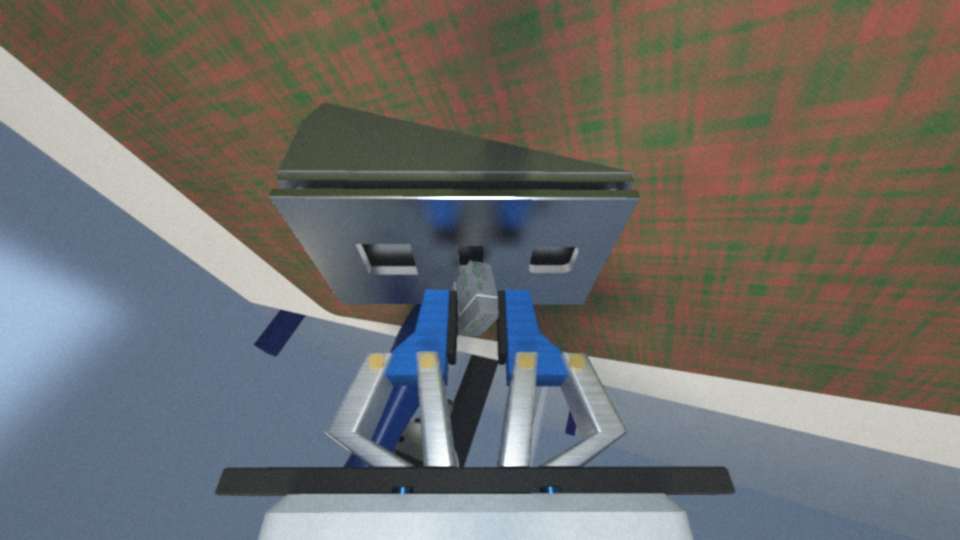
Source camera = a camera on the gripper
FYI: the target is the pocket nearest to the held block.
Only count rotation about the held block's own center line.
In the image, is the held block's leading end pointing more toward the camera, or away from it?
away
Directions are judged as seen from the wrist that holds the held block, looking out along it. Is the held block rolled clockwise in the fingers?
yes
